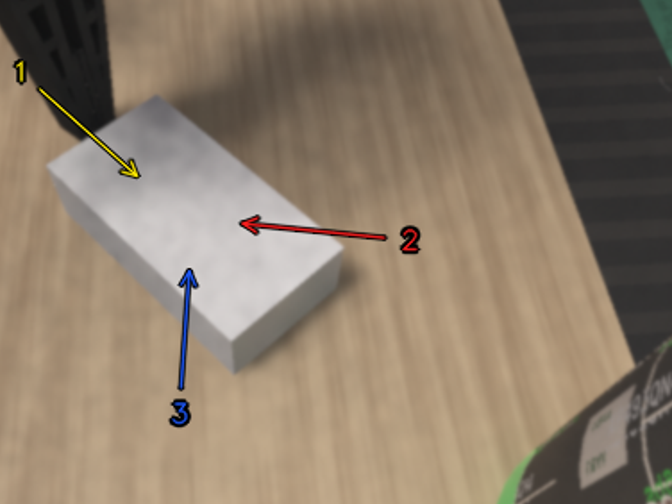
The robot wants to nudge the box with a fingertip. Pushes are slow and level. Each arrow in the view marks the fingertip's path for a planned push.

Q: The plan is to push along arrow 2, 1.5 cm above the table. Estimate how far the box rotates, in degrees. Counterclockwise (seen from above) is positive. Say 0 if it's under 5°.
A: -17
